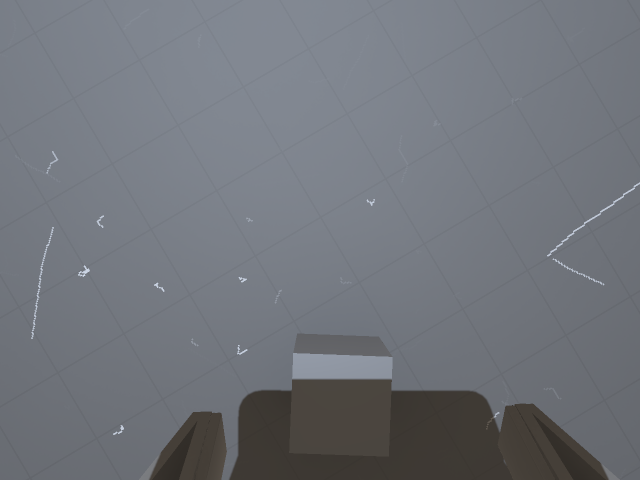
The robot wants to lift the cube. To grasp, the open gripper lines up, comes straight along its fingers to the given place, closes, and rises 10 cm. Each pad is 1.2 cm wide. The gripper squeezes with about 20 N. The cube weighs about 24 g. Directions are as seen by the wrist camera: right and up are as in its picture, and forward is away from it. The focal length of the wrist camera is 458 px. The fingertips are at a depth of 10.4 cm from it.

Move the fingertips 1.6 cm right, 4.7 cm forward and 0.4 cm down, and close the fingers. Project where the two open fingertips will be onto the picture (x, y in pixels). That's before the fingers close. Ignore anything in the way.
(302, 385) and (492, 380)

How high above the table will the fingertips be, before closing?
1.6 cm

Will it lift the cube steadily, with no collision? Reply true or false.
false

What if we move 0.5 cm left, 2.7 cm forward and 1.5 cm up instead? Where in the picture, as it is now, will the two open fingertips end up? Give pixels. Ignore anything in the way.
(227, 338) and (446, 333)

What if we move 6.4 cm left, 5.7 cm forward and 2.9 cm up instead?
(75, 281) and (255, 277)

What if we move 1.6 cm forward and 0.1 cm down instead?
(237, 409) and (477, 403)

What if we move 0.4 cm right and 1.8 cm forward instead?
(253, 402) and (488, 397)
